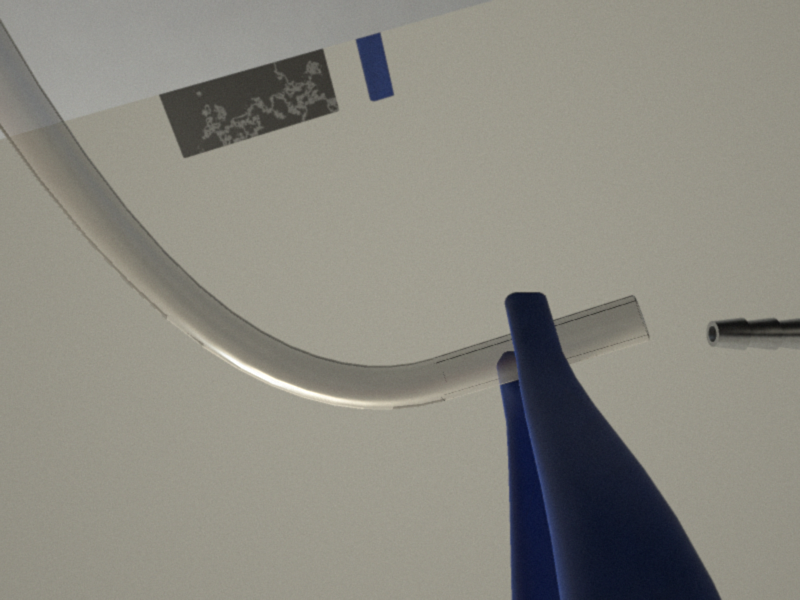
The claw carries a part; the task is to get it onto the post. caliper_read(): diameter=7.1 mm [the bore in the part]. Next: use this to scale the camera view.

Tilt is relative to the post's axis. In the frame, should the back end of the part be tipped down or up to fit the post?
up

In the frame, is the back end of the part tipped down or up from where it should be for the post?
down

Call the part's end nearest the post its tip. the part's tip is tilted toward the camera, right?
yes

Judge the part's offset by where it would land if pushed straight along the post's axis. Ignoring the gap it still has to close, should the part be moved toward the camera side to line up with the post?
No

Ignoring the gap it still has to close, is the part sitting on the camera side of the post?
Yes

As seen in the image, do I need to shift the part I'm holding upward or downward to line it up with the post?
downward

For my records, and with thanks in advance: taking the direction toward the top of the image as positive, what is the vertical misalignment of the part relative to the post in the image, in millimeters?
+3.2 mm
